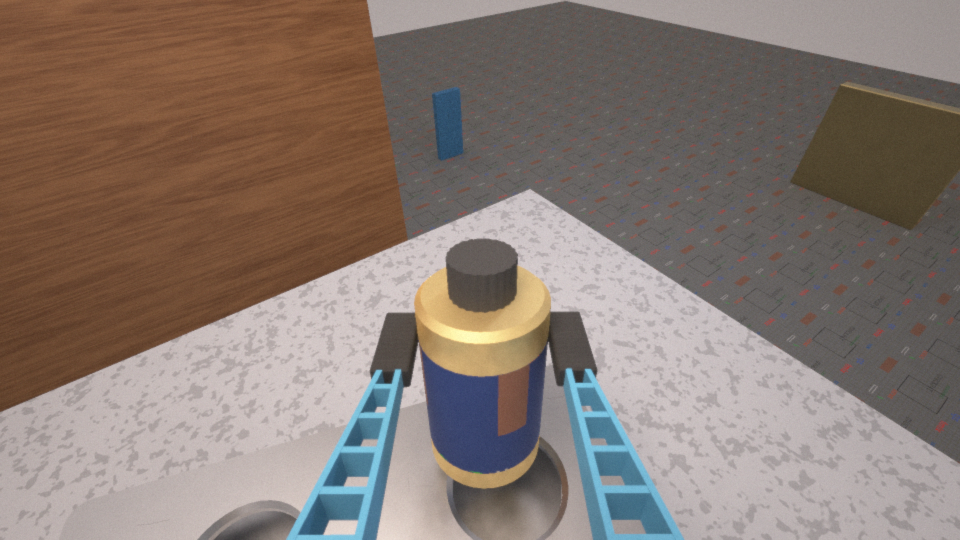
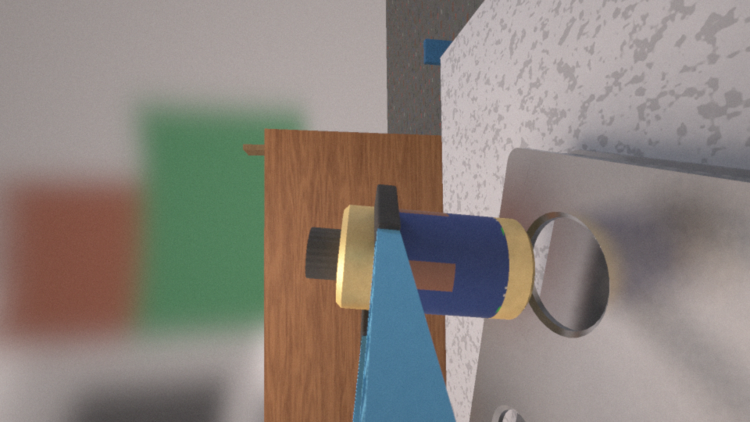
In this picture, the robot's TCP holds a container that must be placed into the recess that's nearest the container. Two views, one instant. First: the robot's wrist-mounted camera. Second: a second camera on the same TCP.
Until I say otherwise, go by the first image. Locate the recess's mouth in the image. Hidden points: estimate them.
[507, 481]
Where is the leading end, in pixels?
[485, 440]
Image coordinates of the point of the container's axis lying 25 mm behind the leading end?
[484, 394]
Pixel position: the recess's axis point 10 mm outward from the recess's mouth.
[507, 470]
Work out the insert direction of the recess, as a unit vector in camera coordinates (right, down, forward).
[0.02, 0.75, 0.67]
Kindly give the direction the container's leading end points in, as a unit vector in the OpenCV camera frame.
[0.02, 0.84, 0.54]
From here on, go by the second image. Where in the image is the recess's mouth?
[556, 272]
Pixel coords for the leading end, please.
[511, 268]
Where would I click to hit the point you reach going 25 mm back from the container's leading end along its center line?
[449, 263]
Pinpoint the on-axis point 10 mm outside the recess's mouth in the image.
[532, 273]
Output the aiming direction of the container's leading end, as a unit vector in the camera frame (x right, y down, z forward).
[0.99, 0.09, 0.05]
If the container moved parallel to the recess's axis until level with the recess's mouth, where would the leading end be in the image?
[532, 267]
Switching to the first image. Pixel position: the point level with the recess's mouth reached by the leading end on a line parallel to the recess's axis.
[485, 451]
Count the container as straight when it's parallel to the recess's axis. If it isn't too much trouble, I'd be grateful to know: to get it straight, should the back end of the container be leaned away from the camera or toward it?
Toward
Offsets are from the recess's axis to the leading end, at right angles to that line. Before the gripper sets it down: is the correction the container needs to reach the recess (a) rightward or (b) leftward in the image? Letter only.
a
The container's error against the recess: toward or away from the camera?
Away
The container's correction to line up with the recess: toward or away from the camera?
Toward
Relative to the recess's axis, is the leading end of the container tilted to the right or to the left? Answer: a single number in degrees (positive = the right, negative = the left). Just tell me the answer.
0
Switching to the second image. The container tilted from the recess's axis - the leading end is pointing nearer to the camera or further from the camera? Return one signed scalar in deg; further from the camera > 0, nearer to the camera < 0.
-6
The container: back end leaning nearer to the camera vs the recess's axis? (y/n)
no
